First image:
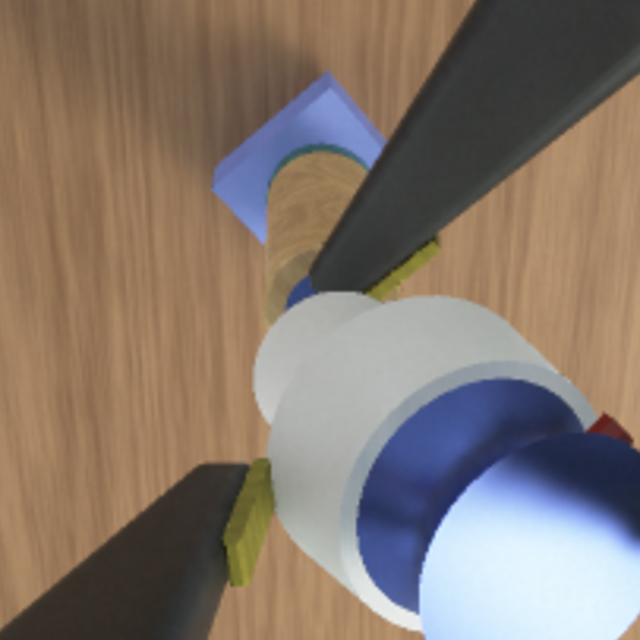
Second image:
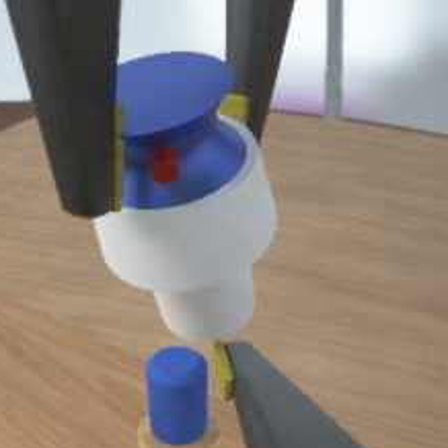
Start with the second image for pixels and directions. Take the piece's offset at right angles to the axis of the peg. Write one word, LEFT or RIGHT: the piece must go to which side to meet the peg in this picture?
LEFT
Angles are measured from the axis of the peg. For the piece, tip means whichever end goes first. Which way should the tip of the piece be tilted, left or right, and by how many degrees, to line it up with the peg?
Left, 10 degrees
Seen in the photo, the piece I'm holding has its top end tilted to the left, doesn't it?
Yes
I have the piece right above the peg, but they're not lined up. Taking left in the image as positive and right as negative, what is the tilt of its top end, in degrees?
10°
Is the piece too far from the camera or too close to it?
Too close to the camera, by 4.2 mm.
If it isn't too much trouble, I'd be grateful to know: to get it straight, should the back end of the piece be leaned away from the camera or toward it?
Away
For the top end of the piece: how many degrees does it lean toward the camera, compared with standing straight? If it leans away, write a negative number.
+18°
